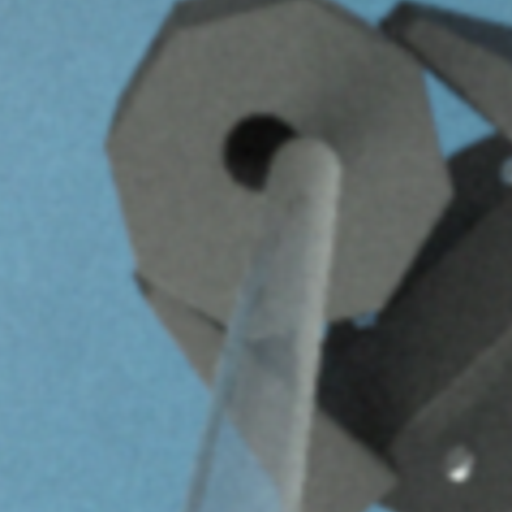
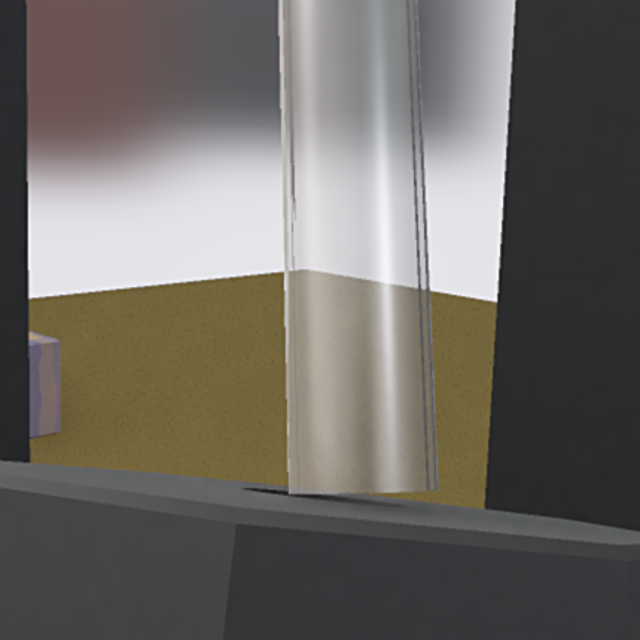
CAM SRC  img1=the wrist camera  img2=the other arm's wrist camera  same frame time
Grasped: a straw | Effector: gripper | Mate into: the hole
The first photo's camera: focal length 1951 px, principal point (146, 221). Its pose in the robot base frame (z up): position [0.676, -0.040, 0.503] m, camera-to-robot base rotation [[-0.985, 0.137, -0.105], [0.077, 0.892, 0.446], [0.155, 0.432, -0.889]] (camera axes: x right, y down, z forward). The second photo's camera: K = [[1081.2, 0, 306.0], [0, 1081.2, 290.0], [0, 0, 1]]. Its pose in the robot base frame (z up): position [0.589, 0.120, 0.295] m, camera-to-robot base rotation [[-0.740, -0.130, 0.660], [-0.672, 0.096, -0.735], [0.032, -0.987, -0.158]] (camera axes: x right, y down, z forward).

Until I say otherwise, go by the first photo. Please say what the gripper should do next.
Tilt the straw's rear end 6 degrees to the right and 5 degrees toward the top of the picture, pivoting on its tip. Move the straw 5.7 mm to the left and 2.4 mm toward the top of the picture. Then push it straight in.
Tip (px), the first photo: (305, 171)
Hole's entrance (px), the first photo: (262, 152)
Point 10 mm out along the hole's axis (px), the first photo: (265, 164)
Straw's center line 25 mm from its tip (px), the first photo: (295, 221)
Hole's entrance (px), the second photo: (324, 497)
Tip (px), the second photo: (363, 492)
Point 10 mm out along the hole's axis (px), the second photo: (339, 346)
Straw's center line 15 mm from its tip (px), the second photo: (355, 248)
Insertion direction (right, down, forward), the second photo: [-0.11, 0.98, -0.15]
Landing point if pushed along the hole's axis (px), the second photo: (362, 504)
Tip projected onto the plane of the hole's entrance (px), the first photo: (305, 170)
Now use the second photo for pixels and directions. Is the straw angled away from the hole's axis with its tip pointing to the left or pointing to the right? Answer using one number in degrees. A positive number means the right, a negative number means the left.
8
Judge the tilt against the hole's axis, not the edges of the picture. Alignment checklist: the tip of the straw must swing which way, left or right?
left
